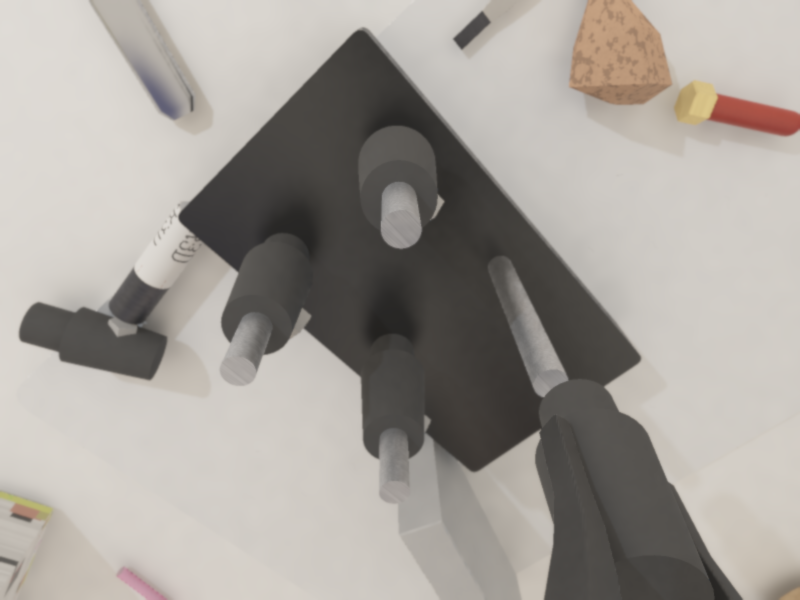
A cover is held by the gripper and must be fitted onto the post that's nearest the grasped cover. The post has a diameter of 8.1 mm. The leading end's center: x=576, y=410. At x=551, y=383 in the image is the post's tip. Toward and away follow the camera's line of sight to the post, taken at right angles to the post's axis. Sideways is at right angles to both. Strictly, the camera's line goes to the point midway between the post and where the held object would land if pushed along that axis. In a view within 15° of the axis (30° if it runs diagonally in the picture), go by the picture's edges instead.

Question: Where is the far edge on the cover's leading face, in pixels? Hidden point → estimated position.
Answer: x=588, y=438

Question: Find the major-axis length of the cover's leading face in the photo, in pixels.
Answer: 76

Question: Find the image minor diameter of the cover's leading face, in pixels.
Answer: 62

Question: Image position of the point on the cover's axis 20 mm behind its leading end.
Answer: x=599, y=473

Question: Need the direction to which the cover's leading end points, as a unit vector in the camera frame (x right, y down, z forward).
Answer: [0.06, -0.39, 0.92]

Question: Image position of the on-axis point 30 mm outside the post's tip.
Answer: x=592, y=478

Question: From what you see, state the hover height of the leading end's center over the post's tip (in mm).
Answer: 11.9

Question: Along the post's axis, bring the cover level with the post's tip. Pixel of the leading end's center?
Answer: x=561, y=378

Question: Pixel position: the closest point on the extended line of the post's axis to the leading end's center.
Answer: x=565, y=416

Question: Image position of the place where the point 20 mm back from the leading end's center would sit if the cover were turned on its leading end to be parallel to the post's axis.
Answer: x=609, y=479

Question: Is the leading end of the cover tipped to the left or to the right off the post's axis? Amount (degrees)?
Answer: 3 deg right

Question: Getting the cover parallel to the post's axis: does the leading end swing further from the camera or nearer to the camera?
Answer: nearer

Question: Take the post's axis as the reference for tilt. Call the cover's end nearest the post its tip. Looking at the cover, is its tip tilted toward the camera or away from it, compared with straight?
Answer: away

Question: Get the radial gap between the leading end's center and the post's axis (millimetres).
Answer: 2.7
